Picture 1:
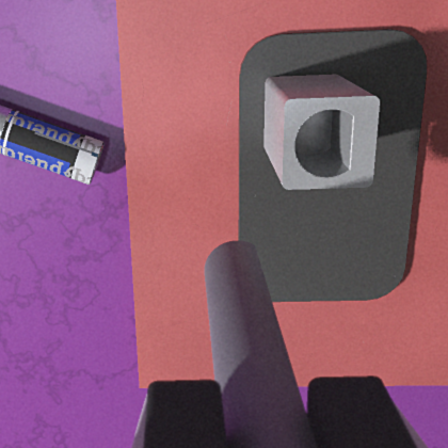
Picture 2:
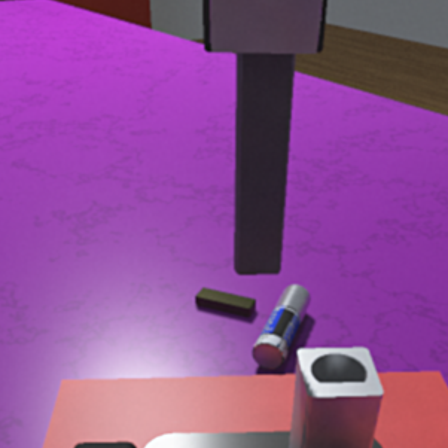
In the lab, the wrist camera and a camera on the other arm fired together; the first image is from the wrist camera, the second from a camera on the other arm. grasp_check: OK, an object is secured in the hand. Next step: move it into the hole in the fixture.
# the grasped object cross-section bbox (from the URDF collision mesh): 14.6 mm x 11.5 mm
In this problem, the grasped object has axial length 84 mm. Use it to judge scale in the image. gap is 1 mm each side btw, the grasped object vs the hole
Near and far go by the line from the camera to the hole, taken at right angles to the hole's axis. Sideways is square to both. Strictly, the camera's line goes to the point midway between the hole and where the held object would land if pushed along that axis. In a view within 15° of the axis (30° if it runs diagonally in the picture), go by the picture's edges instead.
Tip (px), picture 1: (236, 269)
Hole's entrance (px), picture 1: (329, 144)
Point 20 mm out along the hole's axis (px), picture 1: (347, 164)
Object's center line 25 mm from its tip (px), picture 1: (246, 320)
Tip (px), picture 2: (257, 268)
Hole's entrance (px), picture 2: (338, 370)
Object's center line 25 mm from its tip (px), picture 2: (260, 191)
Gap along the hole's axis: 0.0218 m
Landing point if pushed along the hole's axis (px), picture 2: (255, 326)
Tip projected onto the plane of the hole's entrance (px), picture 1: (230, 237)

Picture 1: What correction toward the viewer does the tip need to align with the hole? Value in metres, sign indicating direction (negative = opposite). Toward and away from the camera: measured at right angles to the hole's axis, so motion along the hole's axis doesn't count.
0.0116

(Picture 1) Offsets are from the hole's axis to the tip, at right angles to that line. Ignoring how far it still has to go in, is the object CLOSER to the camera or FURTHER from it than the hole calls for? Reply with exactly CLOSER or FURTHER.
FURTHER

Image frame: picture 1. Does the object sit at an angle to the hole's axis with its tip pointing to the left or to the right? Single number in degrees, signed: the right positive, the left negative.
-1

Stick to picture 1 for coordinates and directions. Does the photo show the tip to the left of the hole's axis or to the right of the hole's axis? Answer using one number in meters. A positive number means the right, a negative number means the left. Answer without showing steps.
-0.0313

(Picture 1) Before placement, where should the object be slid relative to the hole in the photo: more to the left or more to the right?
It should be slid more to the right.
